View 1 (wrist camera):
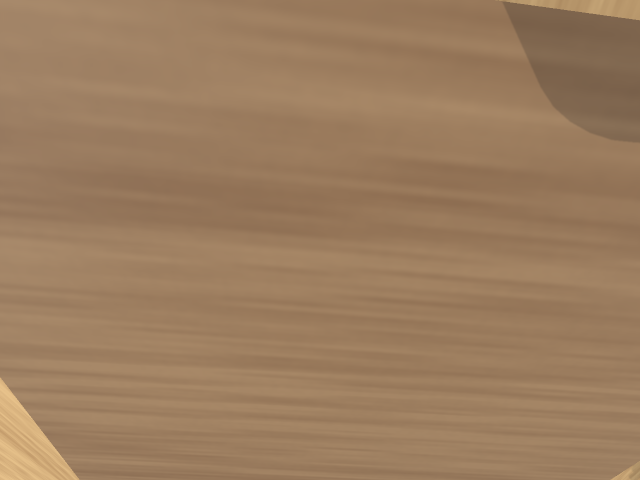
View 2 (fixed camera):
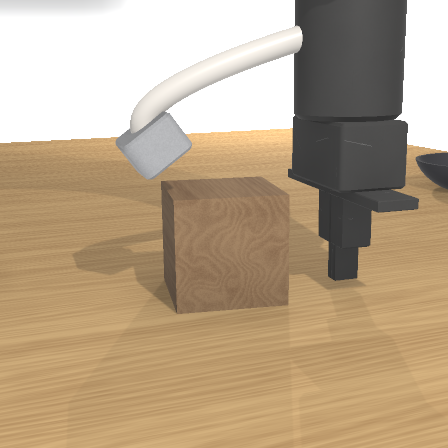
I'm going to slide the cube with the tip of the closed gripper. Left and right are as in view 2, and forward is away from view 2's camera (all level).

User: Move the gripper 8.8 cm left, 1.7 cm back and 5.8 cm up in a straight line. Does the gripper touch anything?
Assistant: Yes
